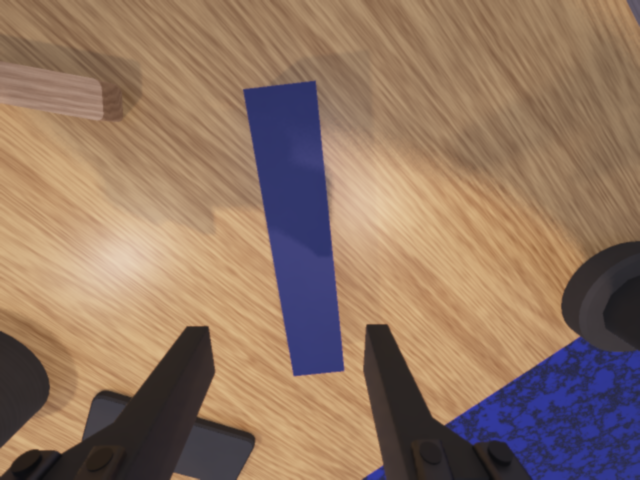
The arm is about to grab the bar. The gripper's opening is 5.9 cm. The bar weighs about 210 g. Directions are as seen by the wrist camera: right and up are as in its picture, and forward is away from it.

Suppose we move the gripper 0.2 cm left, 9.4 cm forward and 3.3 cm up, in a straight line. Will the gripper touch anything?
No.

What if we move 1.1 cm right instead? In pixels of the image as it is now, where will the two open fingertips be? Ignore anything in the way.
(239, 350) and (391, 348)

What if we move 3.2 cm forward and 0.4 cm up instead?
(237, 317) and (355, 316)
